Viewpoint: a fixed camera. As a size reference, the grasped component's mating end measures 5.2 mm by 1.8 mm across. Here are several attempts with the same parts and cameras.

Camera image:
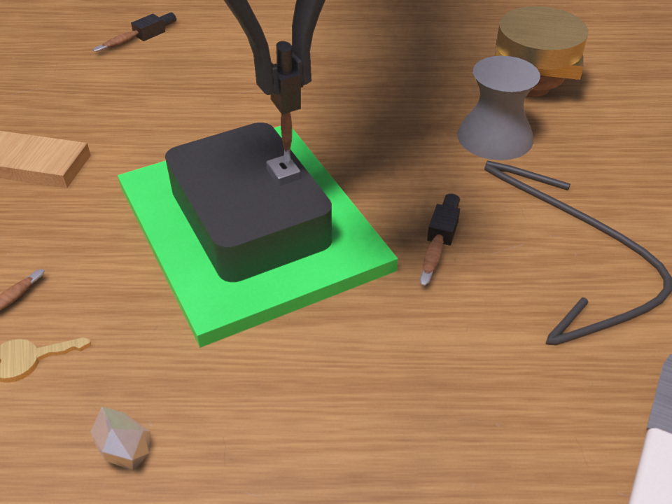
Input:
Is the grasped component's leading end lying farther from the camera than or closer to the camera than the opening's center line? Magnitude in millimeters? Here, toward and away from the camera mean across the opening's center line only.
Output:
1.1 mm farther
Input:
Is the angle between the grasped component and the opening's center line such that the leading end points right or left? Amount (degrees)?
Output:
1.4 degrees left
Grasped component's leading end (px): [287, 161]
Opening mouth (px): [283, 165]
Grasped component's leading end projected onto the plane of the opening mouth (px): [287, 164]
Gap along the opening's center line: 2.1 mm

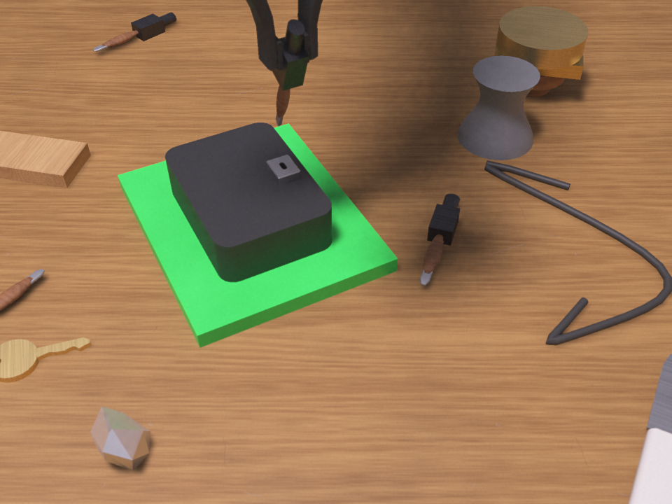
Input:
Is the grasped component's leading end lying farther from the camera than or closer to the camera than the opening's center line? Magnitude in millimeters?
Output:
0.4 mm closer
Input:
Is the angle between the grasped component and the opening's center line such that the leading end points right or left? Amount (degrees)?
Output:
8.5 degrees left
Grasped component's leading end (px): [278, 124]
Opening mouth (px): [283, 165]
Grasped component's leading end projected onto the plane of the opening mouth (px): [281, 166]
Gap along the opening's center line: 27.5 mm

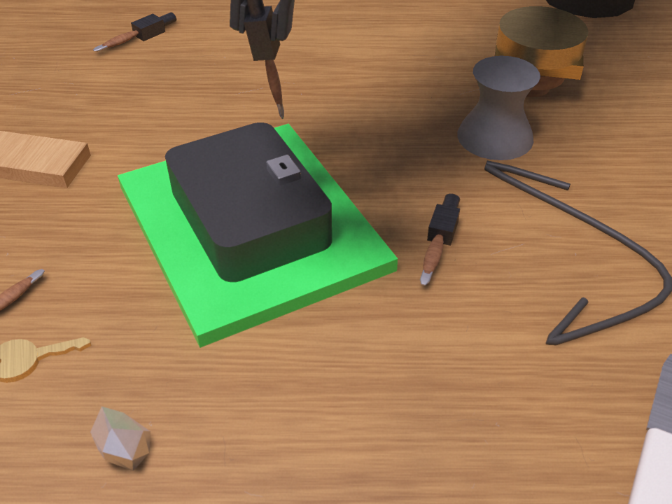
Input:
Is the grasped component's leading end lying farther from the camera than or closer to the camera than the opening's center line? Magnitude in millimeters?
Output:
2.6 mm farther
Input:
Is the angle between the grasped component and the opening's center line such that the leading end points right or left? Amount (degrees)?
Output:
8.4 degrees right
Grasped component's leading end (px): [283, 117]
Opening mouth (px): [283, 165]
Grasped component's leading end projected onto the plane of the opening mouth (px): [285, 162]
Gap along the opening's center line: 29.4 mm

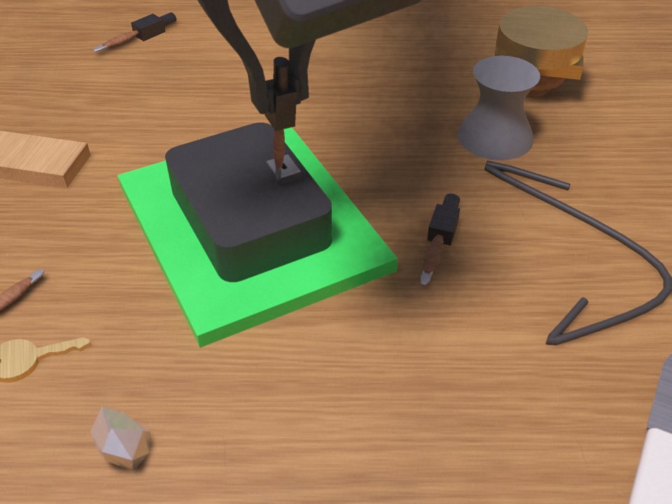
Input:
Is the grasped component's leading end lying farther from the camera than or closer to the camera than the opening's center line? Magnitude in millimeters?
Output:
11.4 mm closer
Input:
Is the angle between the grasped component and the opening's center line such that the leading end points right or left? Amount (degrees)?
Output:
4.5 degrees left
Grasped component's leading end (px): [278, 179]
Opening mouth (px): [283, 165]
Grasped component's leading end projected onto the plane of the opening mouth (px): [278, 179]
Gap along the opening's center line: 0.2 mm

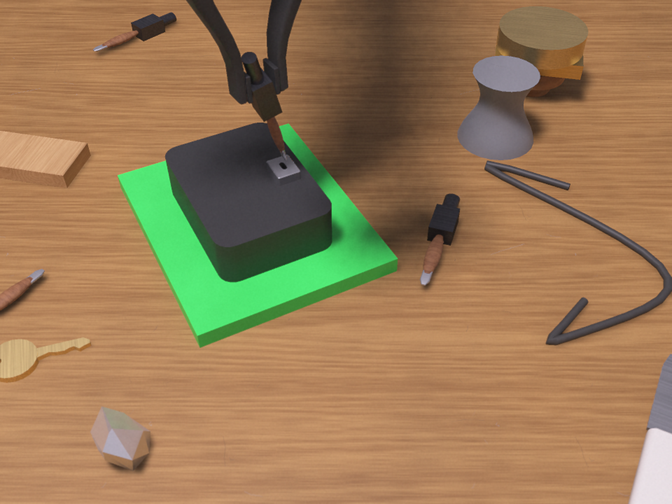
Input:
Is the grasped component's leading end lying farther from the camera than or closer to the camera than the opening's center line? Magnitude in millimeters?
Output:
2.6 mm farther
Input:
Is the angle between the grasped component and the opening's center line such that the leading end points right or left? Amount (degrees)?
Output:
11.3 degrees right
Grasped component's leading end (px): [285, 160]
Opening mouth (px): [283, 165]
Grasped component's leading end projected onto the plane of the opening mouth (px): [286, 162]
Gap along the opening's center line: 1.4 mm

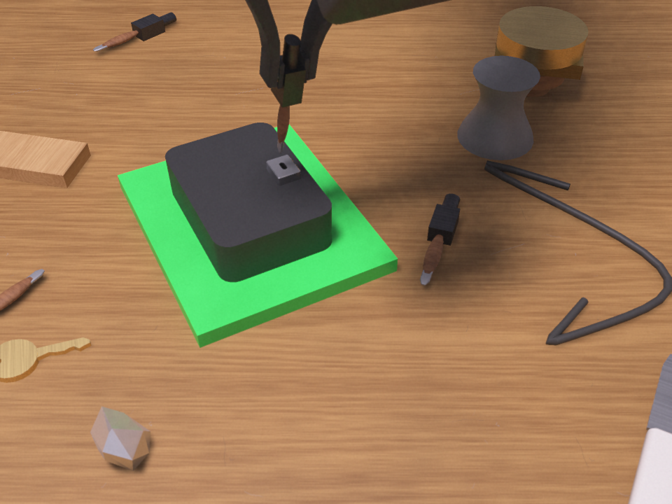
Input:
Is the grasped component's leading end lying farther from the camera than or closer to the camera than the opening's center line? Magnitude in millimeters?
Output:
0.2 mm closer
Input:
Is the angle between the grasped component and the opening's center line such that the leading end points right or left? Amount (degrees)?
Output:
7.6 degrees left
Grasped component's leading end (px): [279, 152]
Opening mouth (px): [283, 165]
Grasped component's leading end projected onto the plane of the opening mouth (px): [280, 166]
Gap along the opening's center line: 9.5 mm

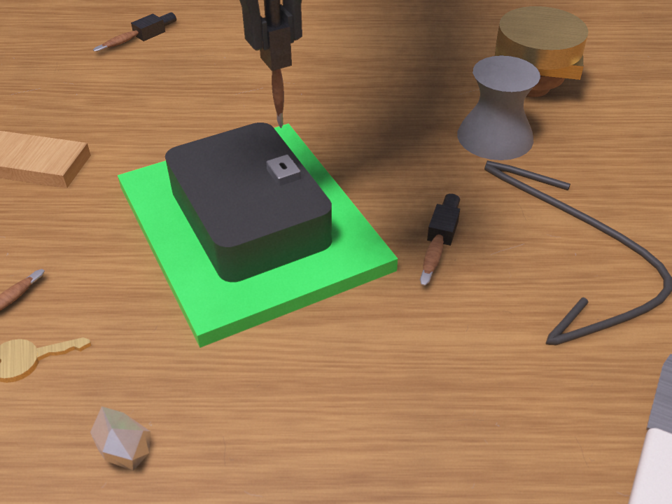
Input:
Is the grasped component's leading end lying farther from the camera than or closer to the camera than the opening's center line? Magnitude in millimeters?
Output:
0.0 mm
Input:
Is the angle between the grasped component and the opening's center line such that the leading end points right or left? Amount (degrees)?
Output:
0.0 degrees
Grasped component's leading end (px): [280, 127]
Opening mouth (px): [283, 165]
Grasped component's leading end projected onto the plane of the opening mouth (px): [283, 165]
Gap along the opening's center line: 25.6 mm
